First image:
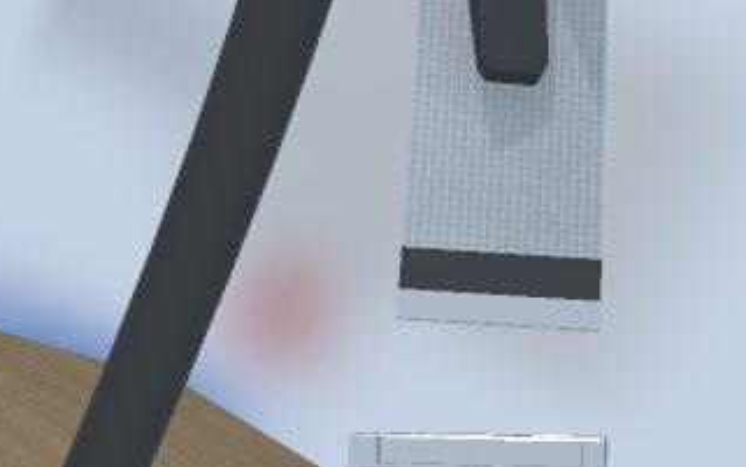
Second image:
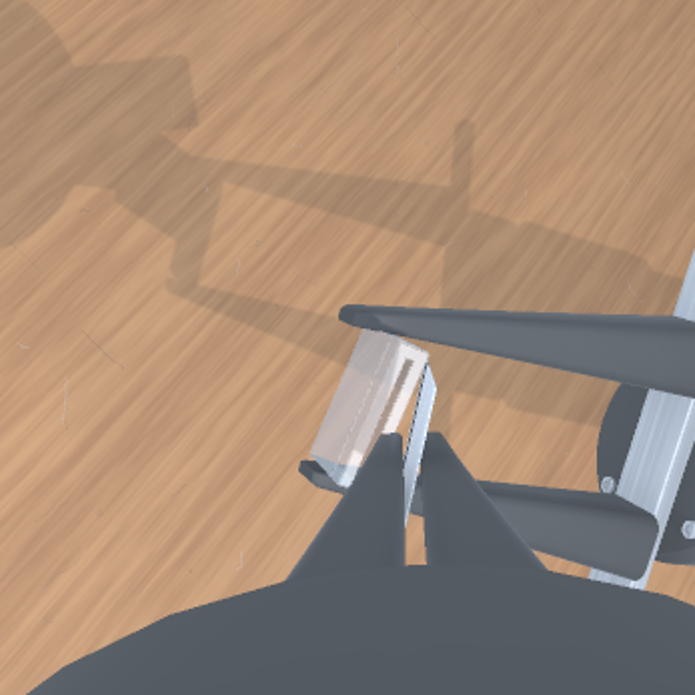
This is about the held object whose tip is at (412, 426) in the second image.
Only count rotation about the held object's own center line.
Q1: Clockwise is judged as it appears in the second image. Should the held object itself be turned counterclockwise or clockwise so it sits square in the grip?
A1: Counterclockwise

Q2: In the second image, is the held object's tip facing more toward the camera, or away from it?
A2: Away

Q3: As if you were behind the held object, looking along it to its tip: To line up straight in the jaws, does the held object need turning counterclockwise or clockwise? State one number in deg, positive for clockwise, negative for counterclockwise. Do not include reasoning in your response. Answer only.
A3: -15
